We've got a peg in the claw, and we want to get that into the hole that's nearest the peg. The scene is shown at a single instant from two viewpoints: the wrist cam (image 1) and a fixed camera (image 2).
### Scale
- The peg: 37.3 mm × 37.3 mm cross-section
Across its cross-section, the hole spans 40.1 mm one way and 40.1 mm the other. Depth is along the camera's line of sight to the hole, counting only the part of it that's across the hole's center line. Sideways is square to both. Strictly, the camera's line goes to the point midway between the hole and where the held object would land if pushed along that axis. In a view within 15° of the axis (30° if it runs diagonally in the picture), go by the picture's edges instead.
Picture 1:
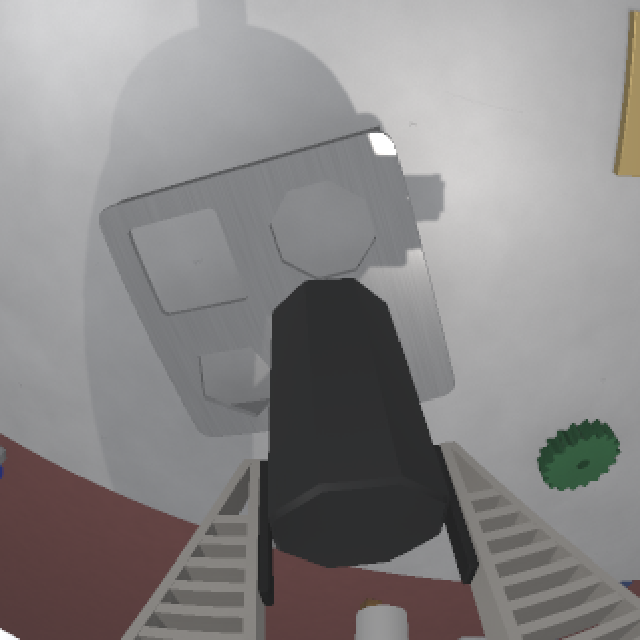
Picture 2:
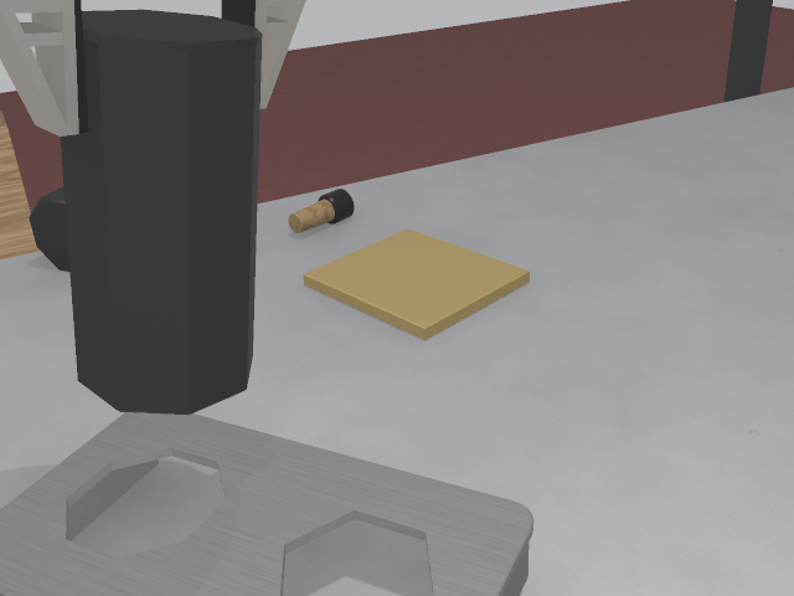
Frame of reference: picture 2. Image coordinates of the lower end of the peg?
(169, 372)
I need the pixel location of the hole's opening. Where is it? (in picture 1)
(322, 232)
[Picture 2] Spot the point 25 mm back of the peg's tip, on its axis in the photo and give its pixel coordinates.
(167, 274)
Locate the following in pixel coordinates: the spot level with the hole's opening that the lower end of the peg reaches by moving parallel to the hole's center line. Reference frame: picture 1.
(336, 269)
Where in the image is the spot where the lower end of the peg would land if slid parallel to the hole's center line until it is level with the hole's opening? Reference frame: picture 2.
(199, 514)
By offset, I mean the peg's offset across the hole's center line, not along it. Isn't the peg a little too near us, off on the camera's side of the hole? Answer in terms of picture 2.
Yes
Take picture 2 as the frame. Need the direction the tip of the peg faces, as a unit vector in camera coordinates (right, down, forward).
[-0.10, 0.90, 0.43]
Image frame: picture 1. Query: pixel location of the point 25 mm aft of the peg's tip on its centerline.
(337, 374)
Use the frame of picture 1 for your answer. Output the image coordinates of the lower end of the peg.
(330, 324)
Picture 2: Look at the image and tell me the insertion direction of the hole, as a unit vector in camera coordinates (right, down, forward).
[0.05, 0.88, 0.46]
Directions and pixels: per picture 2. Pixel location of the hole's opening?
(145, 498)
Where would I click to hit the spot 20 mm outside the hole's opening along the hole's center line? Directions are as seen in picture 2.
(130, 437)
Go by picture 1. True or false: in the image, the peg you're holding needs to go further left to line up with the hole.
True
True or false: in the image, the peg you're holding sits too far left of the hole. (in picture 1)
False
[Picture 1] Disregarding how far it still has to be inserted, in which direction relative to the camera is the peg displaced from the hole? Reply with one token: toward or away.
away
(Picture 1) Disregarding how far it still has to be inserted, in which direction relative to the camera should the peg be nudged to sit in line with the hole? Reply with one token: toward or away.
toward
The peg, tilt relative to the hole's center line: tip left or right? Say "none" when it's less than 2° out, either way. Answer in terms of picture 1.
left
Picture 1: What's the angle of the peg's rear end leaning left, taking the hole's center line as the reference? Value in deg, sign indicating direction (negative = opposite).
-8
